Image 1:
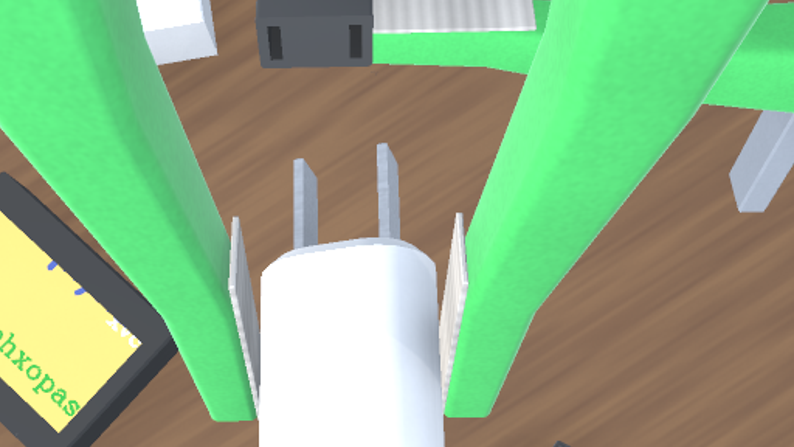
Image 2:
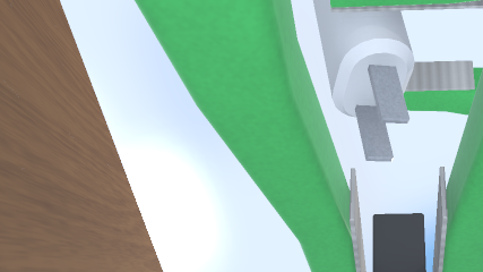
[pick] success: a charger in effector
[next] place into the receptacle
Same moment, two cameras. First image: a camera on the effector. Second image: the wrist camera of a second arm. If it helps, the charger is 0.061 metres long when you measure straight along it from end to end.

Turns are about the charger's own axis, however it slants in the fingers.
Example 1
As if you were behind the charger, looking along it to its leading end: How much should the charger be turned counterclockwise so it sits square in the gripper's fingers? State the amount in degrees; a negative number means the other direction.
-17
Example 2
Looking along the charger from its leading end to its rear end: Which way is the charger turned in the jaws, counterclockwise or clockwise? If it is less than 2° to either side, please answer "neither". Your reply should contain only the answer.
clockwise
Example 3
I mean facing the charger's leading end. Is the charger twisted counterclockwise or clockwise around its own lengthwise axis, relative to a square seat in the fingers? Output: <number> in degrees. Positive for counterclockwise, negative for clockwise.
-17
